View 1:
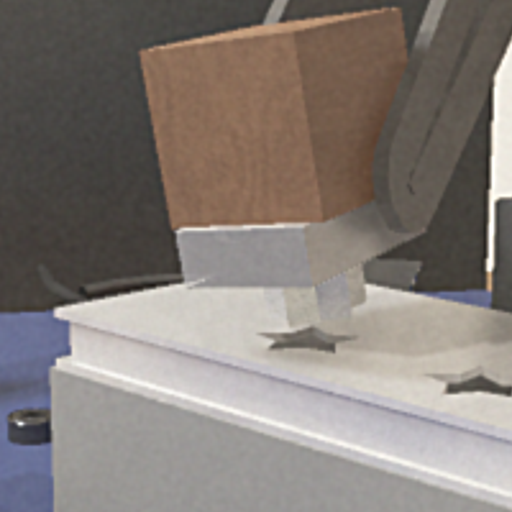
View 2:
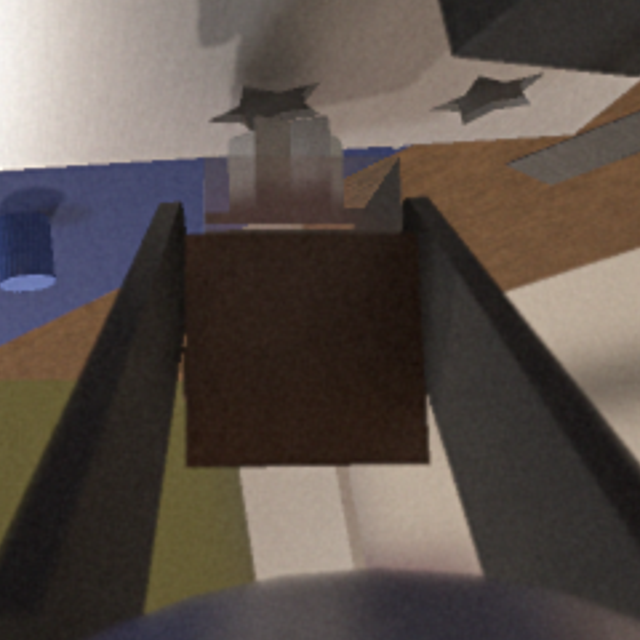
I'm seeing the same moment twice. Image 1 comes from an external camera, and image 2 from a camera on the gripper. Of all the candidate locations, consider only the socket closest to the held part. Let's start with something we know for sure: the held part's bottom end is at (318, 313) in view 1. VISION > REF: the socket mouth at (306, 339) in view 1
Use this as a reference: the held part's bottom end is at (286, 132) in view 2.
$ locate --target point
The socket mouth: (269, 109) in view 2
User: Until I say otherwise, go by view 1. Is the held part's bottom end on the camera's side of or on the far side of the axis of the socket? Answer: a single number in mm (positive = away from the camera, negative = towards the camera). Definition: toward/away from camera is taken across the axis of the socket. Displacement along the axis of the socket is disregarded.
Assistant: 0
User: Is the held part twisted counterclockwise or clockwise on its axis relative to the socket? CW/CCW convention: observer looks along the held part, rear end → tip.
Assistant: Counterclockwise
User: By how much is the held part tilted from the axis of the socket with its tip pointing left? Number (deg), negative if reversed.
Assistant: -9.7
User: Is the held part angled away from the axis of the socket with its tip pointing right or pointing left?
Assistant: Right
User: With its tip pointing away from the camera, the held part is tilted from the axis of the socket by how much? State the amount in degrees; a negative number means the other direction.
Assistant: 0.3
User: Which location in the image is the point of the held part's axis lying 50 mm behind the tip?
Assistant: (282, 90)
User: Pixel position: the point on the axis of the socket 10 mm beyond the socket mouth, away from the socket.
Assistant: (306, 295)
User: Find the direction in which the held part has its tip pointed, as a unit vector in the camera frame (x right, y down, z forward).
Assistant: [0.15, 0.96, 0.21]
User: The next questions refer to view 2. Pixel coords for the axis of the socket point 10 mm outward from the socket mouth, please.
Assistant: (277, 155)
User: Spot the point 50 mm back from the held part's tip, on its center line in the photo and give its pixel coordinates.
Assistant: (293, 391)
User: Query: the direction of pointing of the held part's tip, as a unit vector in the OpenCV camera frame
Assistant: [-0.01, -0.98, 0.19]
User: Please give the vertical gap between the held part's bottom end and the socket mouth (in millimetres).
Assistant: 6 mm
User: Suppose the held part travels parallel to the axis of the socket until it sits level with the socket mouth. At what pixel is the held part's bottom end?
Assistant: (281, 104)
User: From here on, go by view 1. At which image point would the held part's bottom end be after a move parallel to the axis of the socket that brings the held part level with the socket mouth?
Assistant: (318, 339)
